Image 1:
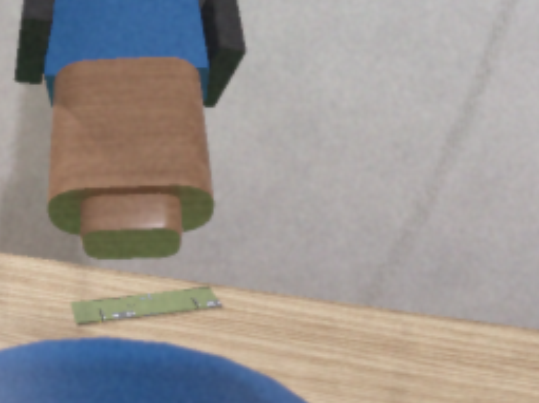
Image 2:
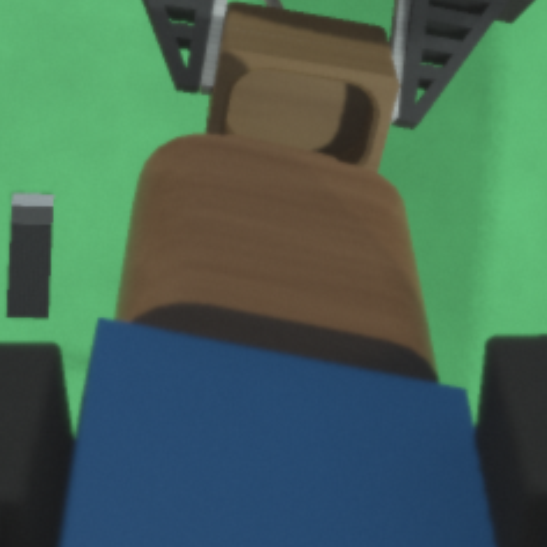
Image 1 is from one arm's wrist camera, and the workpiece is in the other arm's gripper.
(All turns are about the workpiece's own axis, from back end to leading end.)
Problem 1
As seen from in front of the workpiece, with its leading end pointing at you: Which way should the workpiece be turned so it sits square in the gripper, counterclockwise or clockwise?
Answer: Clockwise
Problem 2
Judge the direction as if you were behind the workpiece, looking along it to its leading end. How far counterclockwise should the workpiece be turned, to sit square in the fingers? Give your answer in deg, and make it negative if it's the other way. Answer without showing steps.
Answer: 15.3
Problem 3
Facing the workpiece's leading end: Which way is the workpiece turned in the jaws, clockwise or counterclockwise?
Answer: Counterclockwise
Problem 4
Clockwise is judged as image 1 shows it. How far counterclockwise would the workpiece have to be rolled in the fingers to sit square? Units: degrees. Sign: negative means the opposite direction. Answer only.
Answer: -15.3
